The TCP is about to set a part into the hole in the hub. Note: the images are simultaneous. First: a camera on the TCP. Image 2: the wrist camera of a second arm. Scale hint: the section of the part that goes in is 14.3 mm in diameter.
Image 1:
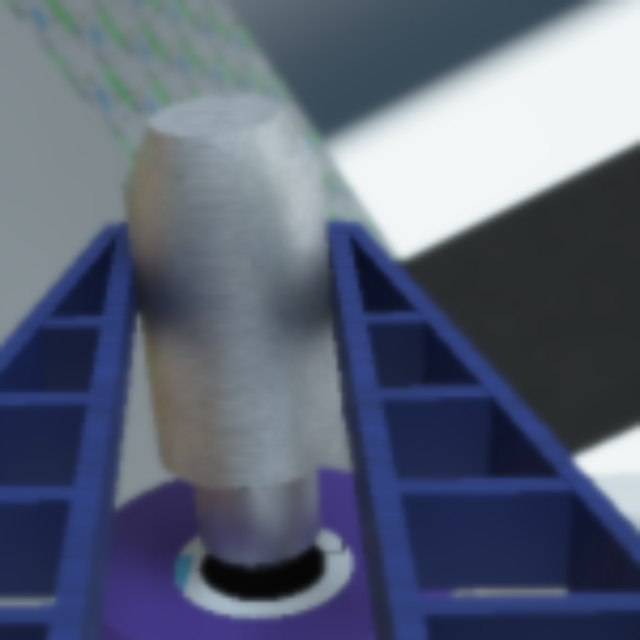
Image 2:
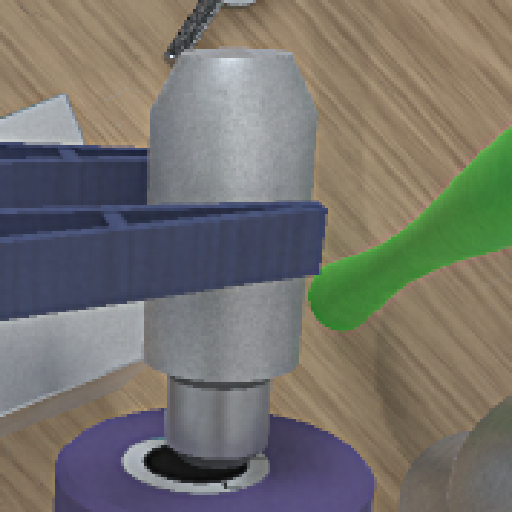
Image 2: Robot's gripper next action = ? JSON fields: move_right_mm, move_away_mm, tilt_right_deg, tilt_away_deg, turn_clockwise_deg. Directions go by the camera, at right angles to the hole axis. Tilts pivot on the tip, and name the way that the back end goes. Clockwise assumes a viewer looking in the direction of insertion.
{"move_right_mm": -2.7, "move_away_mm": -0.8, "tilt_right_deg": 1, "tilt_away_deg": -2, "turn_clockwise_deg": 0}
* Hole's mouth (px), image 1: (263, 565)
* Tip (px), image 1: (262, 545)
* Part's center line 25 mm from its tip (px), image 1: (241, 354)
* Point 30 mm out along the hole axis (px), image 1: (249, 330)
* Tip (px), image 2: (215, 455)
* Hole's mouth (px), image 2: (195, 462)
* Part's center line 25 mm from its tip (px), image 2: (224, 278)
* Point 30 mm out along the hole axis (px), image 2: (208, 250)
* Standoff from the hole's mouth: 1 mm
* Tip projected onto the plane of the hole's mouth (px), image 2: (214, 461)
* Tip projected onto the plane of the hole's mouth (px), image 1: (262, 552)
